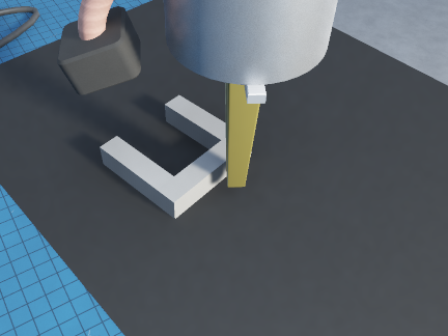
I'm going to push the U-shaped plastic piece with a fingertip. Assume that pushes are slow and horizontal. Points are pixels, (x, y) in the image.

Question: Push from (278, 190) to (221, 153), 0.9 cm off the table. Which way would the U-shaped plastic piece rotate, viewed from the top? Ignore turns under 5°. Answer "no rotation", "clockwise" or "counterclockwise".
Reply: counterclockwise
